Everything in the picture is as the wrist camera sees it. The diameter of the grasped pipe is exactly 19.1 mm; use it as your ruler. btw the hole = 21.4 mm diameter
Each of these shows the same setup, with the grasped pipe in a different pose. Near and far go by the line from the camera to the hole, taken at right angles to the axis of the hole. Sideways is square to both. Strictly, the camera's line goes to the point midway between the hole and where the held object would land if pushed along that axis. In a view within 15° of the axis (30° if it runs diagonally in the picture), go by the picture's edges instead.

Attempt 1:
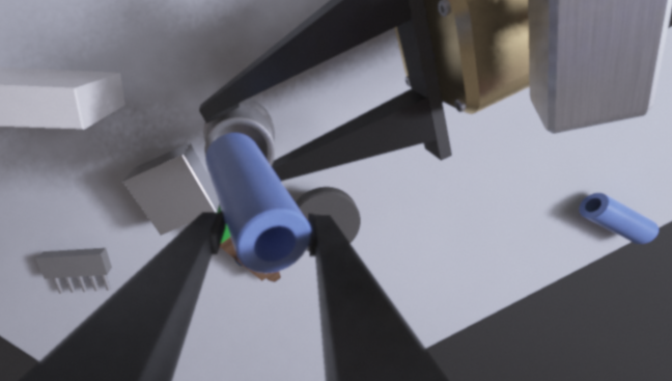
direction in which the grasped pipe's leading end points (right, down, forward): [-0.33, -0.54, 0.78]

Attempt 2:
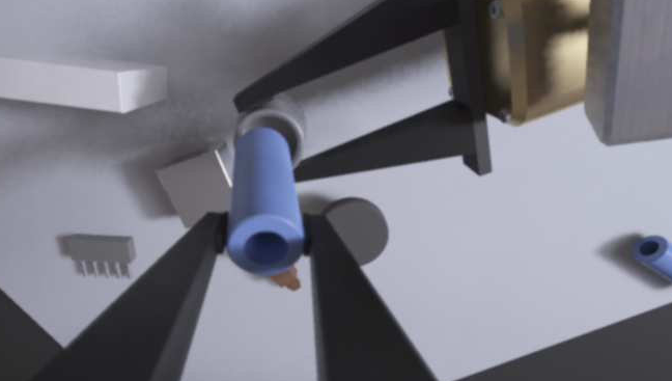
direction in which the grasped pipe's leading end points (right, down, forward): [-0.09, -0.60, 0.80]

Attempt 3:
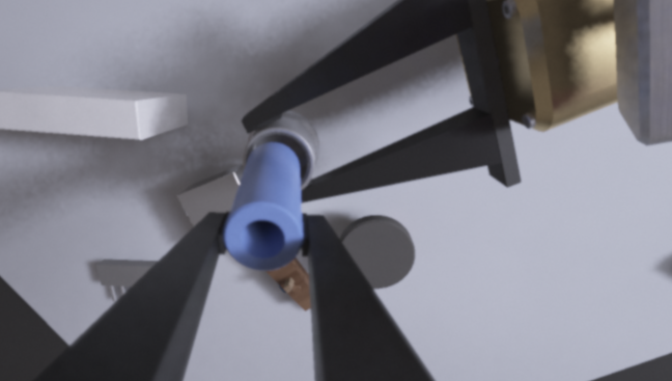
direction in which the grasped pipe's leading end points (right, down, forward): [-0.01, -0.46, 0.89]

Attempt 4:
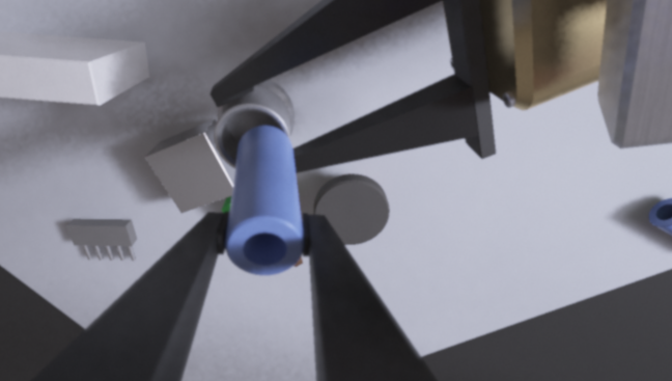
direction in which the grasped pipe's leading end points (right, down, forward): [-0.06, -0.61, 0.79]

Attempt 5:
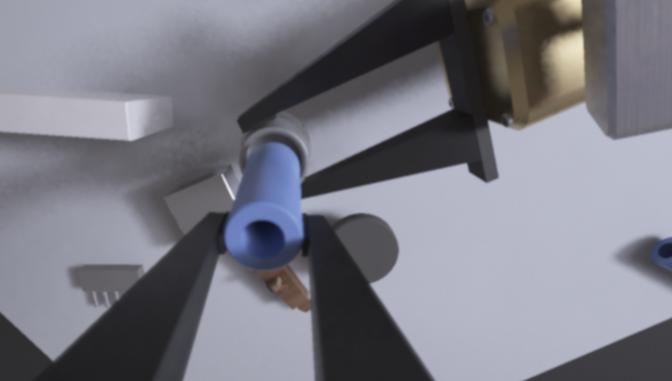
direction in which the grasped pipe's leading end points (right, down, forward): [-0.01, -0.46, 0.89]

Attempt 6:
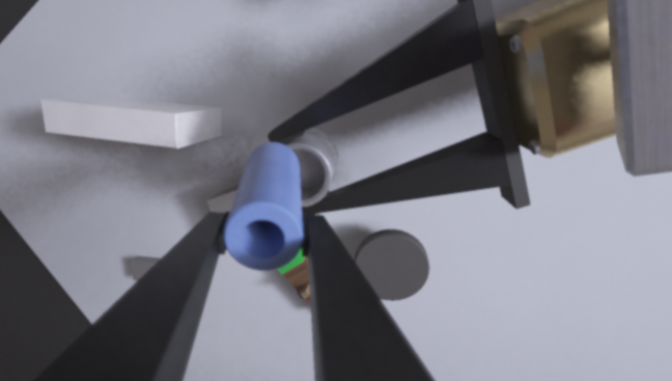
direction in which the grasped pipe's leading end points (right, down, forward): [-0.01, -0.46, 0.89]

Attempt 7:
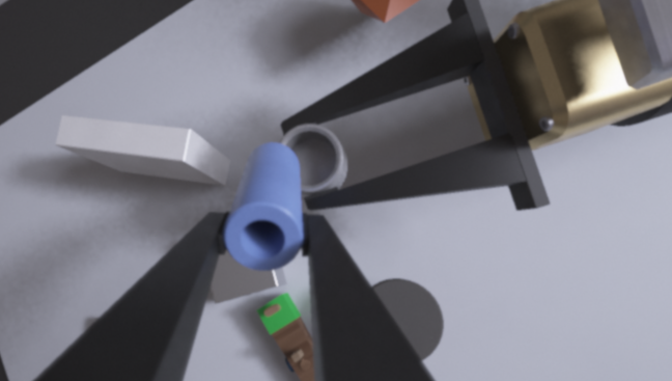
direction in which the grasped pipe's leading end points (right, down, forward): [-0.01, -0.46, 0.89]

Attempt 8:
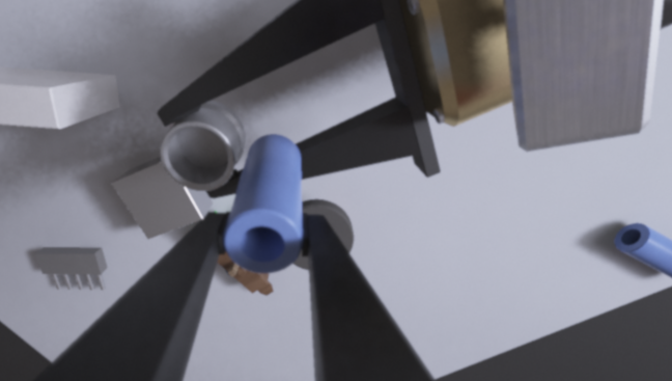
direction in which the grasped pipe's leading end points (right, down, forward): [0.00, -0.54, 0.84]
